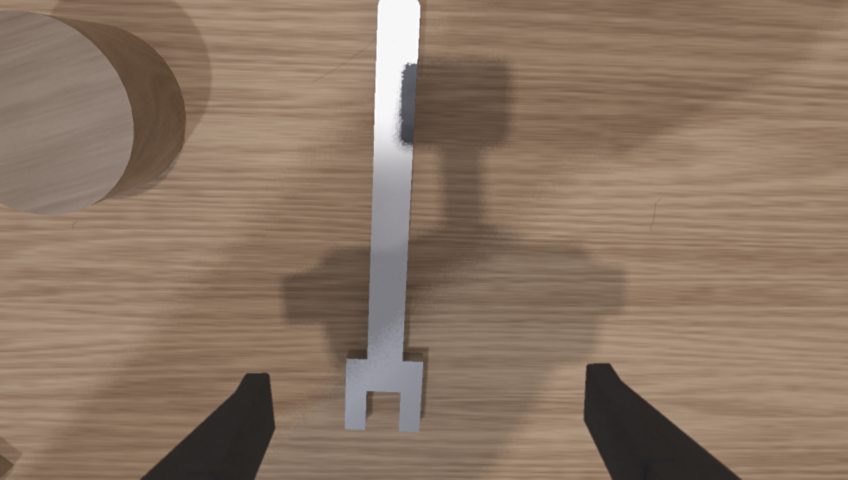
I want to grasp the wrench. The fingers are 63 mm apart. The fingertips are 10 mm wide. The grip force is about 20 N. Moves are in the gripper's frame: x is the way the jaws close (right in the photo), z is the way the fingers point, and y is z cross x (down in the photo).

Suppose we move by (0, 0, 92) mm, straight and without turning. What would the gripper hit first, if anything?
Nothing

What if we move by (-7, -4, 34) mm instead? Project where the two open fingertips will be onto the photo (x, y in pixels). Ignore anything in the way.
(278, 317) and (522, 310)

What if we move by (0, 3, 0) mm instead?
(274, 414) and (583, 405)

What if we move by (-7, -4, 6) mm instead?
(245, 369) and (545, 360)

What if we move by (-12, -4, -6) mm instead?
(201, 402) and (532, 392)

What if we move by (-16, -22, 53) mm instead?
(255, 233) and (480, 226)
